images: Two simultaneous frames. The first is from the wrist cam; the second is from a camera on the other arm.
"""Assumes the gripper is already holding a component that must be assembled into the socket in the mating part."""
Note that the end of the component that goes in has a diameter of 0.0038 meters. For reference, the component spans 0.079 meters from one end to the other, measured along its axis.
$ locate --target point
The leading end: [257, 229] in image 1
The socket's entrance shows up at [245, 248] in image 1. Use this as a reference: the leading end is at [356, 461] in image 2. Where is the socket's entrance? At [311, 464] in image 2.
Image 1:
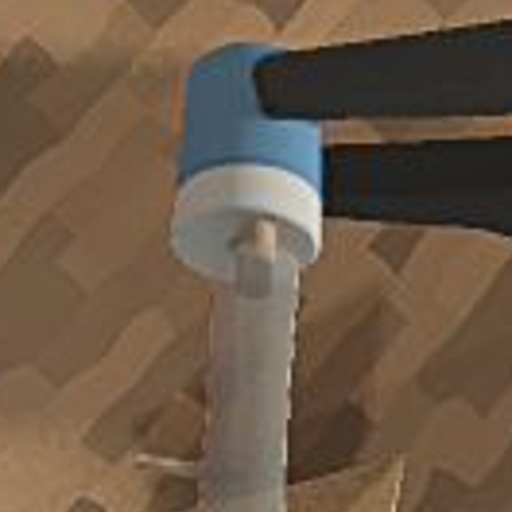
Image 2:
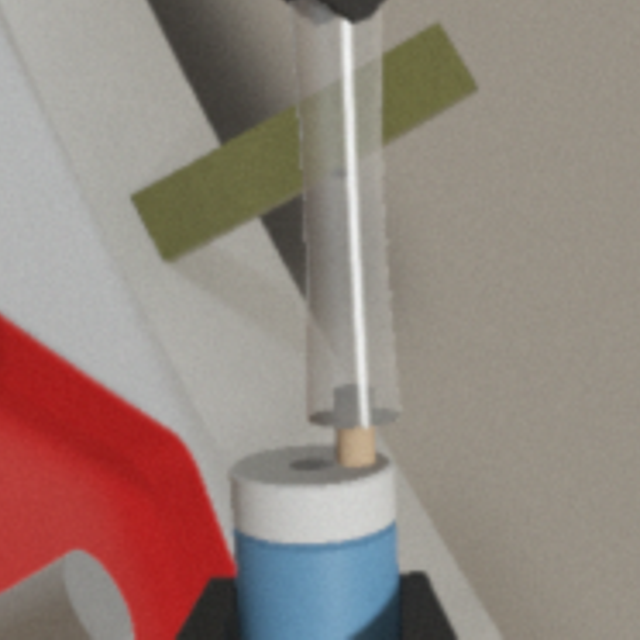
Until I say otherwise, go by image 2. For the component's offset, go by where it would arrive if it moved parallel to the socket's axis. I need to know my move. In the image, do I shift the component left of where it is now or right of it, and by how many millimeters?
Left of it, 4 mm
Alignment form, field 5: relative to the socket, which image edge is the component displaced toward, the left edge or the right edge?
Right edge
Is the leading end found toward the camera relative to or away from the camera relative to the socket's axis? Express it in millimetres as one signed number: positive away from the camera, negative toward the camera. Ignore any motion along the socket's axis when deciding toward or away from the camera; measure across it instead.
0
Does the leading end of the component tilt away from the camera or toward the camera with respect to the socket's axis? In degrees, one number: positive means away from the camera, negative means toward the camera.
-0.5
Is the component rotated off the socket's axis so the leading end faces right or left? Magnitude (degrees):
left, 0.1°
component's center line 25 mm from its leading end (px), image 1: [245, 442]
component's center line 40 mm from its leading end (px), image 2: [337, 59]
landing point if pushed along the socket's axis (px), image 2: [356, 463]
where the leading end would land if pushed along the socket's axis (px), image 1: [257, 227]
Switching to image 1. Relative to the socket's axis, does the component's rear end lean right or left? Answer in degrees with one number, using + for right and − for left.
-0.5
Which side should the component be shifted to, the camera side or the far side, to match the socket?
The far side, 4 mm.
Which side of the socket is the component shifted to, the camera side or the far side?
The camera side, 4 mm.
